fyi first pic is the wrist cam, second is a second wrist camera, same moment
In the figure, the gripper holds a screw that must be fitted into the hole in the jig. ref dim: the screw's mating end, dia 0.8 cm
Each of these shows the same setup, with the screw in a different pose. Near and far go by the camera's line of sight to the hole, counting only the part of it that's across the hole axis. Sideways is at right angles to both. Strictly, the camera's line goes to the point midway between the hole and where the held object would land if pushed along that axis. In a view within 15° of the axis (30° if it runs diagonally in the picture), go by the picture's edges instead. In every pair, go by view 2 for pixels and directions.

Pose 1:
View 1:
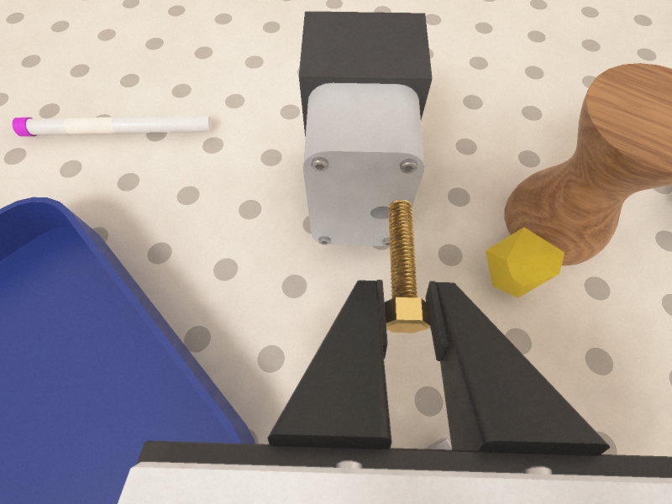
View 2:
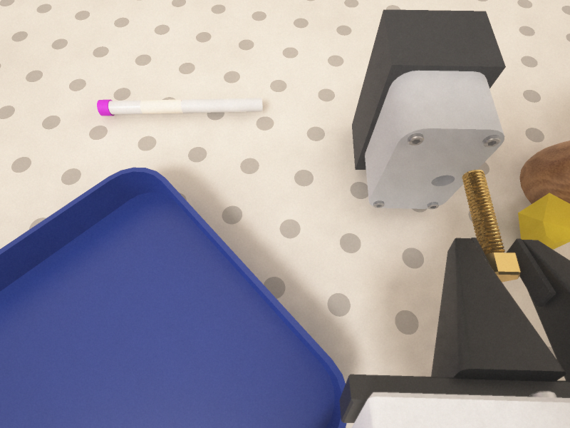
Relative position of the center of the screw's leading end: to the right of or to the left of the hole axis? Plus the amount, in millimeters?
11 mm right

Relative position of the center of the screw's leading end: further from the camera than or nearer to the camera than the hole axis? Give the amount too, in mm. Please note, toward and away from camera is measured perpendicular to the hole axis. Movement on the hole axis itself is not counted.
12 mm nearer

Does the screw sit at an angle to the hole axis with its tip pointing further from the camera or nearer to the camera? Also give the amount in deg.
0°

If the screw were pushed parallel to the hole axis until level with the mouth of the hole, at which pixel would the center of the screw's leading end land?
[469, 161]

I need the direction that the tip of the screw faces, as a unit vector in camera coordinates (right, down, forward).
[0.03, -0.91, 0.42]

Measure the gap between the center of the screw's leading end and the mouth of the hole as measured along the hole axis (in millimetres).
6

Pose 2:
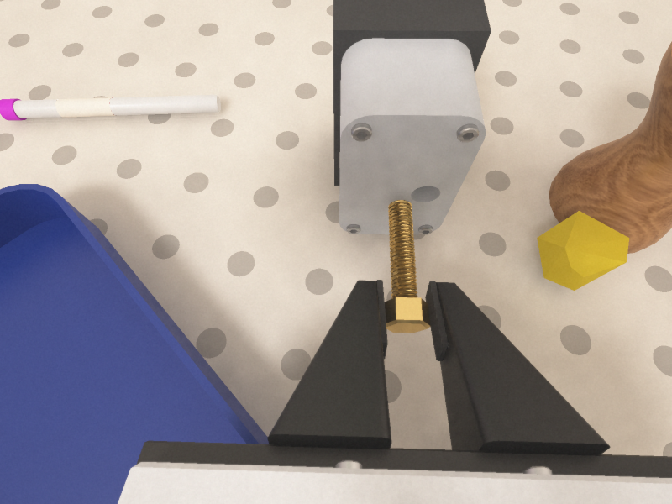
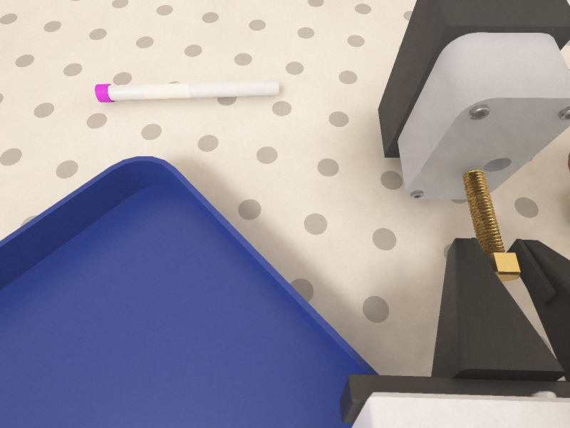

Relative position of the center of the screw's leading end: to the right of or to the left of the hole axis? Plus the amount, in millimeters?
9 mm left

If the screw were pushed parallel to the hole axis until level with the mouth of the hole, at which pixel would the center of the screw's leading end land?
[471, 170]

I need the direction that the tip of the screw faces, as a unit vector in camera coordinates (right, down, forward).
[0.03, -0.91, 0.42]

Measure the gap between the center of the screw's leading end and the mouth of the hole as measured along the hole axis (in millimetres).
2
